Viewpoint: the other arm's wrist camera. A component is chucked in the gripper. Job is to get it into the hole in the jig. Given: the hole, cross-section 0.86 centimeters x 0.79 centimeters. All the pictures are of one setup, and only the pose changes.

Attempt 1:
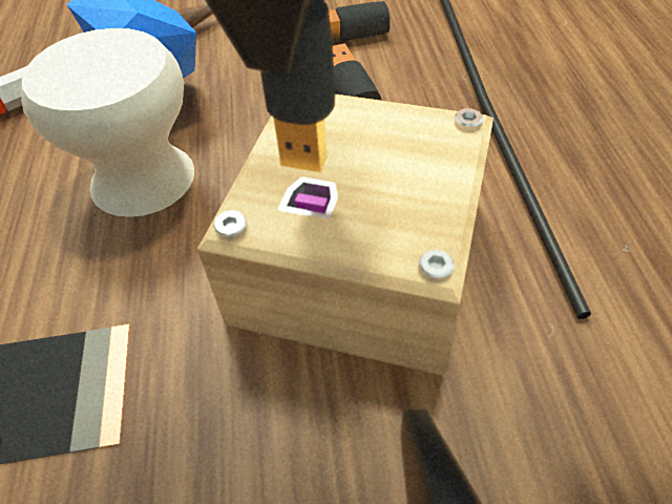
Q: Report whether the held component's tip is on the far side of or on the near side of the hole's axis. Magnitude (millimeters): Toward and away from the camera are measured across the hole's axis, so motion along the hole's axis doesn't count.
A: 0.0 mm

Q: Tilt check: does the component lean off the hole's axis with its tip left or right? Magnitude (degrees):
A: 0°

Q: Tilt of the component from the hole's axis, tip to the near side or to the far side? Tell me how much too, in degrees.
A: 0°

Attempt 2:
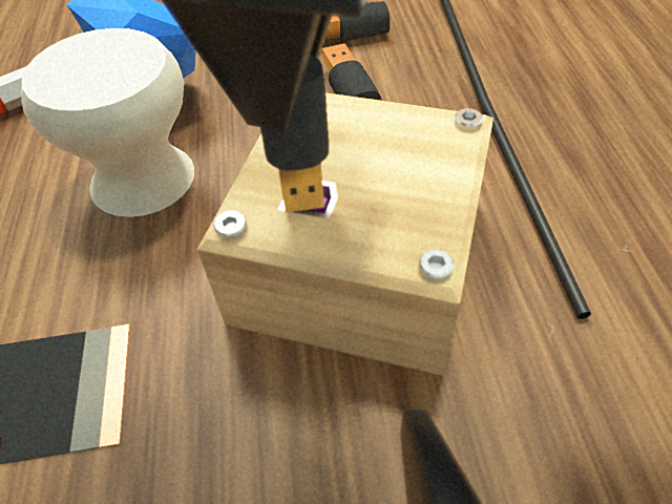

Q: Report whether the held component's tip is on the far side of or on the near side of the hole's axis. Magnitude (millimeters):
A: near side, 1.1 mm

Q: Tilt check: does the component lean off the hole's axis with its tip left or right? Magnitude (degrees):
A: 0°

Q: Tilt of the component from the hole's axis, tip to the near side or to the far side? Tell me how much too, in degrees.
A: near side, 1°

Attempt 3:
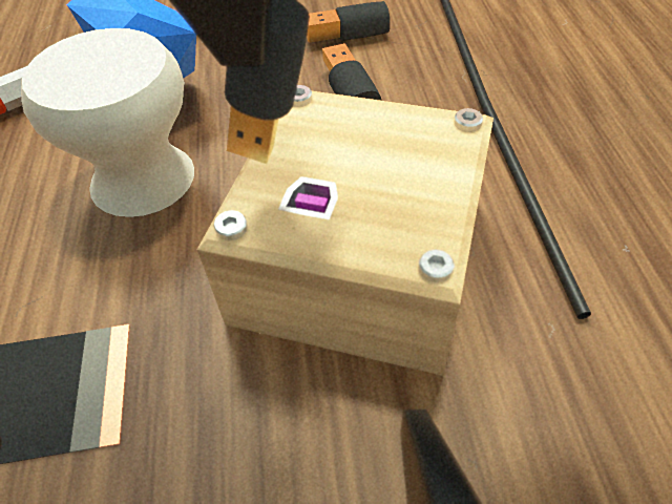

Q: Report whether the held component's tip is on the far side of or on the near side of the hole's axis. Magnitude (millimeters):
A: far side, 4.5 mm

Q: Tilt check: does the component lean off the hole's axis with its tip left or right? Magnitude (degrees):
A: left, 14°

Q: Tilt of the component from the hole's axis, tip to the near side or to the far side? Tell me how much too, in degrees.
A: far side, 7°

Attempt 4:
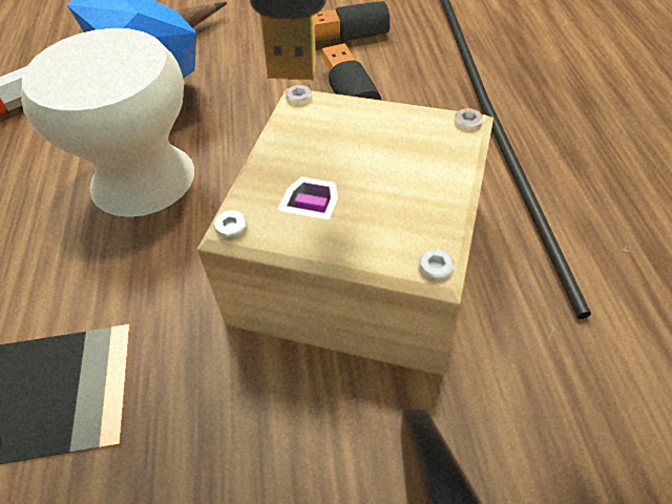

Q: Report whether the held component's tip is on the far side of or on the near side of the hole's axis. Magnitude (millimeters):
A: far side, 5.8 mm

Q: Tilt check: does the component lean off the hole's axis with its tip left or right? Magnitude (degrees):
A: left, 2°

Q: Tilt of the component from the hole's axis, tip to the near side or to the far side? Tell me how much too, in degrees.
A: 0°
